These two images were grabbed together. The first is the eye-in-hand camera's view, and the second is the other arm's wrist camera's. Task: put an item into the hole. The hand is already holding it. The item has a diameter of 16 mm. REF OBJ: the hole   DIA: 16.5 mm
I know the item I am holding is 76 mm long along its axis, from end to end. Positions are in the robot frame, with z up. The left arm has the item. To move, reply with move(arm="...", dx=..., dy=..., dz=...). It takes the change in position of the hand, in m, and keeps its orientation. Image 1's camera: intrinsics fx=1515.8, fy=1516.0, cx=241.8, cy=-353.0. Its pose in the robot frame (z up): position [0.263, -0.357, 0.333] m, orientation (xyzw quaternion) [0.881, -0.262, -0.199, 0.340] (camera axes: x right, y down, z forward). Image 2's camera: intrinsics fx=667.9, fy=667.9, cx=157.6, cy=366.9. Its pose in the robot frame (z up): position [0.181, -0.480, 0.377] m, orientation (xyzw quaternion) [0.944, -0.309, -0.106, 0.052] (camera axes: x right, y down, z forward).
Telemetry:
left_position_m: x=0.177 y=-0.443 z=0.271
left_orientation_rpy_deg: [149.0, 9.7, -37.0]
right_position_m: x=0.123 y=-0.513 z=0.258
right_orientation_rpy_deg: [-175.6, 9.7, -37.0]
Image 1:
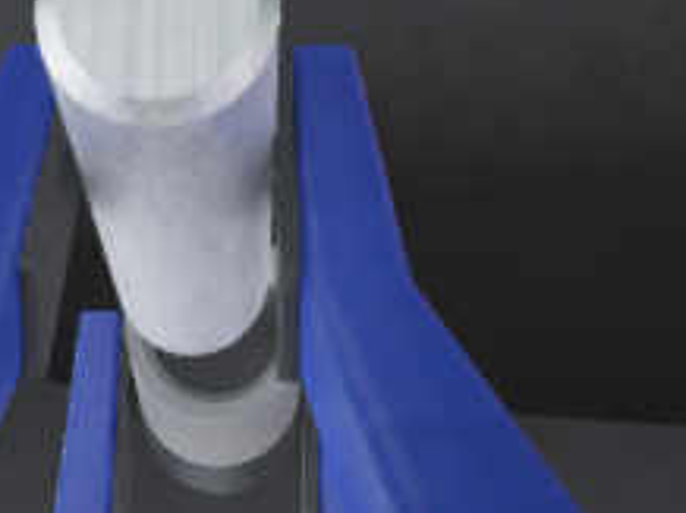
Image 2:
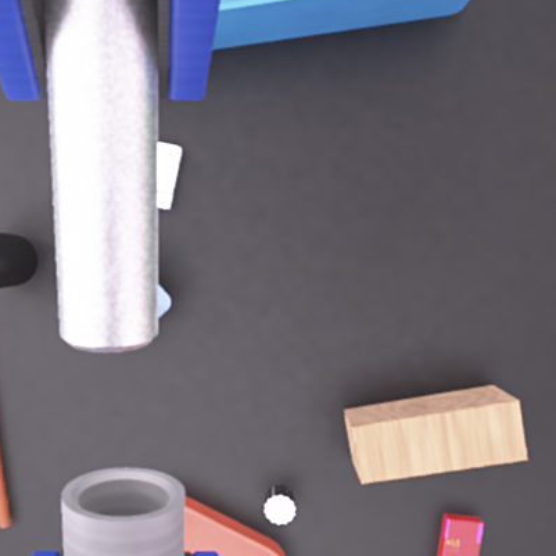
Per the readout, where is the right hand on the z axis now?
0.258 m

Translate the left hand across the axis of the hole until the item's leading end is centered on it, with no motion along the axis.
move(arm="left", dx=0.001, dy=0.000, dz=-0.004)
